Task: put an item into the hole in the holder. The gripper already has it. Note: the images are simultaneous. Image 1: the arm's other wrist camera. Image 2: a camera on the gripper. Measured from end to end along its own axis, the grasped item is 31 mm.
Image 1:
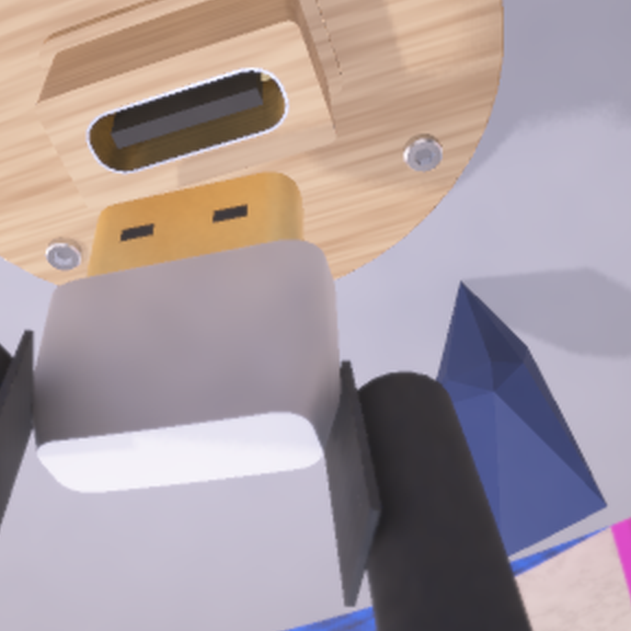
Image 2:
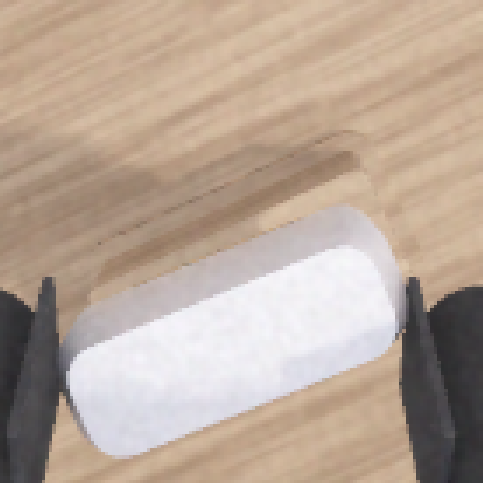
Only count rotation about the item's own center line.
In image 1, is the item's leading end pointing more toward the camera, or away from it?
Away

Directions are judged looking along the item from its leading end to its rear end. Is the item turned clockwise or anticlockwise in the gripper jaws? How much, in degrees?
Clockwise, 23°

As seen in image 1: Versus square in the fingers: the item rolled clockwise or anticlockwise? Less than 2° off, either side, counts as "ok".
Anticlockwise

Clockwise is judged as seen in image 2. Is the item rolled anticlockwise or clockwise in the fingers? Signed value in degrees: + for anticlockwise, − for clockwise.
23

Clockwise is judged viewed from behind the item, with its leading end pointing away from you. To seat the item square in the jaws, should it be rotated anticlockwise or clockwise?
Clockwise
